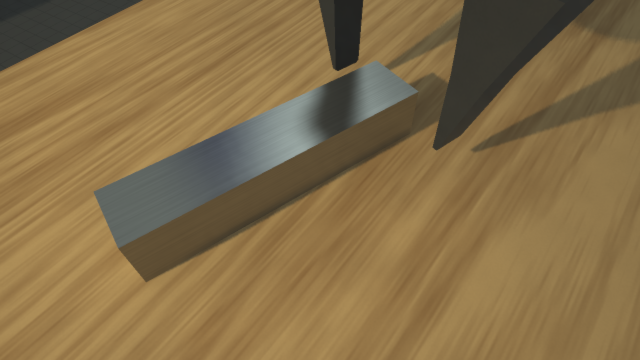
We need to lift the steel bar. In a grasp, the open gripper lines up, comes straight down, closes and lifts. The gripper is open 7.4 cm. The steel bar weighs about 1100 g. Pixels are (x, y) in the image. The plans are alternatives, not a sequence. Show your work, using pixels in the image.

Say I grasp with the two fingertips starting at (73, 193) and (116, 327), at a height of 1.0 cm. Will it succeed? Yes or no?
Way in: clear.
Between the pads: nothing. They close 0.4 cm to the side of it.
Answer: No

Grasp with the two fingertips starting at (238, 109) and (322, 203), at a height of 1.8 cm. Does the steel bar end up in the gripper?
Way in: clear.
The fingers overlap it by 1.1 cm from their tips.
Width at the pads: 3.1 cm
Once gripped, the pads press on it head-on.
Weight: about 1100 g
Center of mass: (274, 158), 0.2 cm horizontally from the middle of where it's gripped
The pads can hold that.
Answer: Yes.
